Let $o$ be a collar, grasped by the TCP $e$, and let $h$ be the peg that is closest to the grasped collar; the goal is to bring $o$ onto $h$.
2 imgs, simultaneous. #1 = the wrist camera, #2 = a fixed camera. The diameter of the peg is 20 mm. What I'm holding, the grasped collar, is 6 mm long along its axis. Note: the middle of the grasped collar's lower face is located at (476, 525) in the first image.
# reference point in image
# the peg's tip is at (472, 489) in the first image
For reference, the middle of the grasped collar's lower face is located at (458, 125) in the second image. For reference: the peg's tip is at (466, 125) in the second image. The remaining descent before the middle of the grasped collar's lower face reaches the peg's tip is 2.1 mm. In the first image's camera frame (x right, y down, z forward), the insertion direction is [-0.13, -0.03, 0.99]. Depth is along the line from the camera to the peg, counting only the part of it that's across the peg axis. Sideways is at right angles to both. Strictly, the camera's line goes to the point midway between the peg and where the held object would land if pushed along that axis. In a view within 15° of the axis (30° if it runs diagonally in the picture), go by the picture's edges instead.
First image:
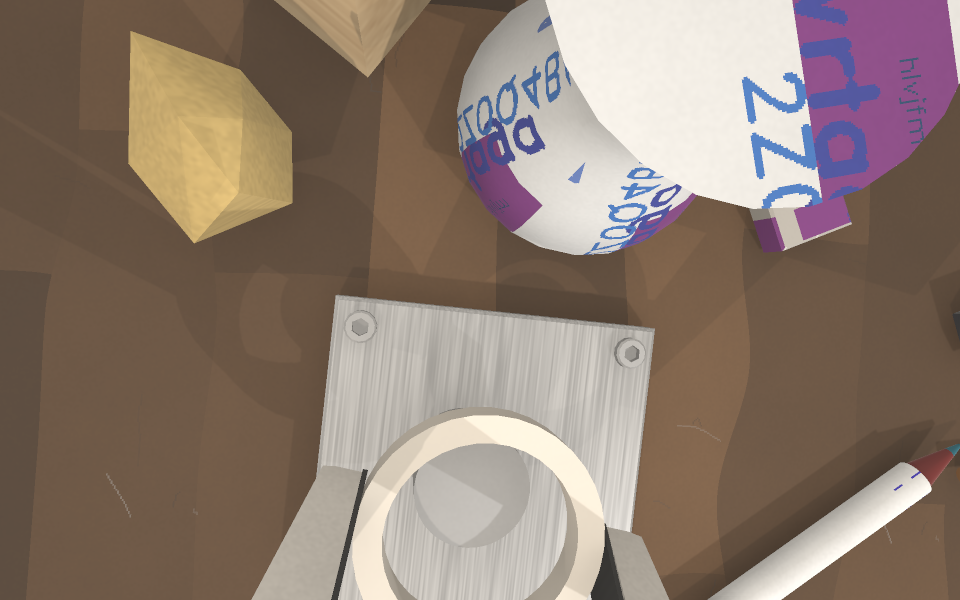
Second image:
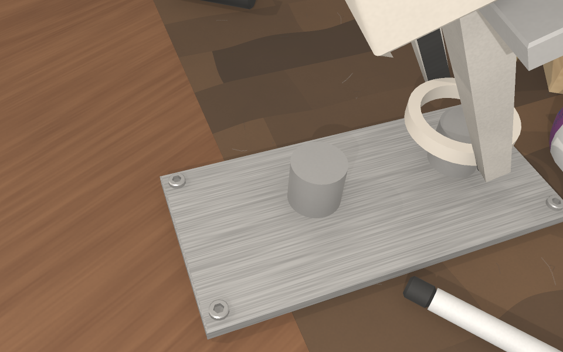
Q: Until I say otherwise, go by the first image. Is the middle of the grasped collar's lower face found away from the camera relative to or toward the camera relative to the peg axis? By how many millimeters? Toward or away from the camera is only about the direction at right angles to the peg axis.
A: away, 5.1 mm

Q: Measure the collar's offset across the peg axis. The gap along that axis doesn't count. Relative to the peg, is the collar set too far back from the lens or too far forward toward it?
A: Too far back from the lens, 5.1 mm.
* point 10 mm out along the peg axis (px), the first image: (480, 512)
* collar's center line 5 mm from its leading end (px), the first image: (481, 538)
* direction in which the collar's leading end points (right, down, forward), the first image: [-0.13, -0.03, 0.99]
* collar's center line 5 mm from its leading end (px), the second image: (462, 115)
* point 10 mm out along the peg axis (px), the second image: (475, 104)
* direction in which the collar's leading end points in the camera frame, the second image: [-0.05, 0.65, 0.75]
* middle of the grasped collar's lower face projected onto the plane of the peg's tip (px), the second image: (456, 129)
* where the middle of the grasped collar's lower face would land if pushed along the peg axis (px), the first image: (475, 520)
